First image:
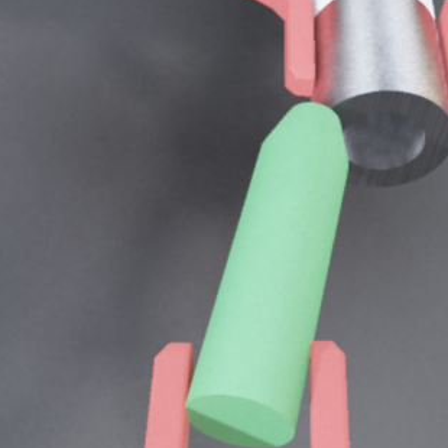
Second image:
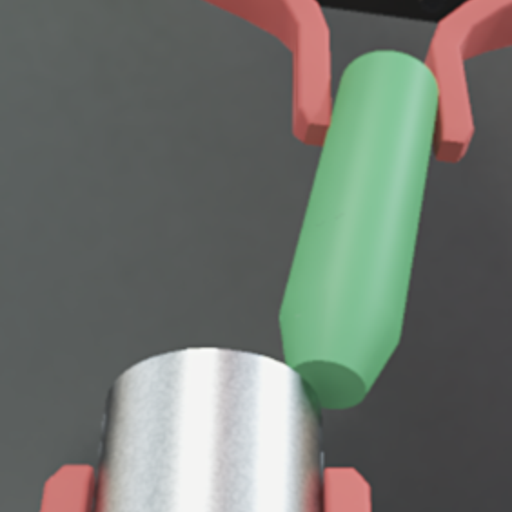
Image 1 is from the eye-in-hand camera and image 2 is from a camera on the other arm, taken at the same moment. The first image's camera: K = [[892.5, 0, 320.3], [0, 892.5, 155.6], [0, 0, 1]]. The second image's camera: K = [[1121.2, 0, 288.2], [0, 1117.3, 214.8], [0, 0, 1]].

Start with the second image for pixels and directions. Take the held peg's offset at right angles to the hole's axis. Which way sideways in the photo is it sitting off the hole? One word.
right
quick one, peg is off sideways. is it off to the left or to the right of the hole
to the right
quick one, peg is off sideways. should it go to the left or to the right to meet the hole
to the left
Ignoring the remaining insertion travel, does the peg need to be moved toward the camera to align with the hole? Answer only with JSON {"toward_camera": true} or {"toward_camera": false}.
{"toward_camera": false}
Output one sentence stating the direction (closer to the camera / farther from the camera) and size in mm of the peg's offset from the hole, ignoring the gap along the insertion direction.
The peg is 3.8 mm closer to the camera.
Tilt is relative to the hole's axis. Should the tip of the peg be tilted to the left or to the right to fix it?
The tip should be tilted to the right.
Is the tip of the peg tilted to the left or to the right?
The tip is tilted to the left.
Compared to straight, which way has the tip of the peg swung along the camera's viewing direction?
Toward the camera
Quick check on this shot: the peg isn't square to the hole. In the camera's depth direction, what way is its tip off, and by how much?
Toward the camera, 1.9°
